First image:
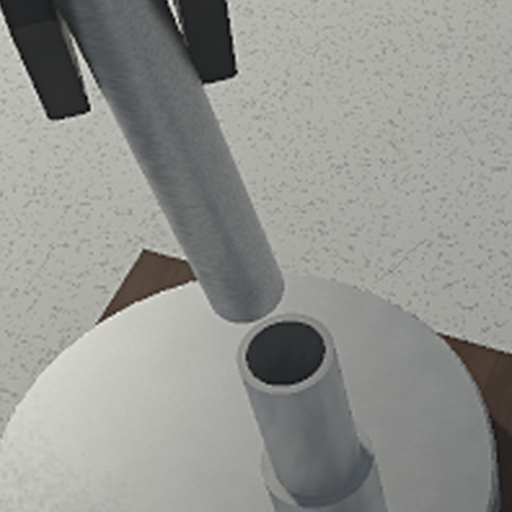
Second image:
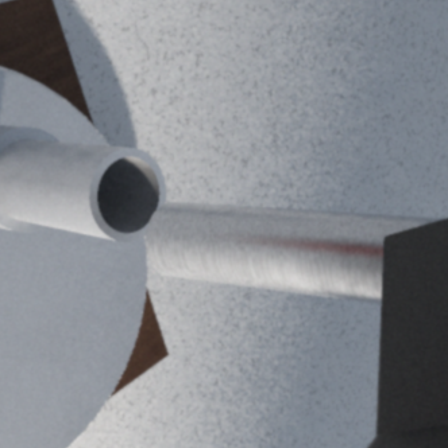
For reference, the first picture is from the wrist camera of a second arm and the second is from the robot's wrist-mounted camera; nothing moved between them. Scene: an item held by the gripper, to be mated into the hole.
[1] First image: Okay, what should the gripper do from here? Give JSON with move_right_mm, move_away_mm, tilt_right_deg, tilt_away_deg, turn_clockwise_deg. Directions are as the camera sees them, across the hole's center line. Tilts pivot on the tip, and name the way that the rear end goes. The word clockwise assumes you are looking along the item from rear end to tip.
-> {"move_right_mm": 2.7, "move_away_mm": -4.7, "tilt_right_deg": 4, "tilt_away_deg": 6, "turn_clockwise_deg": 0}
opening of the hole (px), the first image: (285, 353)
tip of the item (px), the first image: (246, 289)
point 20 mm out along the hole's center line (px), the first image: (258, 261)
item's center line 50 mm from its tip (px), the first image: (130, 40)
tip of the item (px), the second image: (172, 238)
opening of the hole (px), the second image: (129, 195)
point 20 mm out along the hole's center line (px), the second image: (222, 209)
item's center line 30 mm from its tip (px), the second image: (353, 256)
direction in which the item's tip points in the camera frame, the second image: [-0.83, -0.09, 0.55]
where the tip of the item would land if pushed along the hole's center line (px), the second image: (129, 230)
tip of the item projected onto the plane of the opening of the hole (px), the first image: (260, 333)
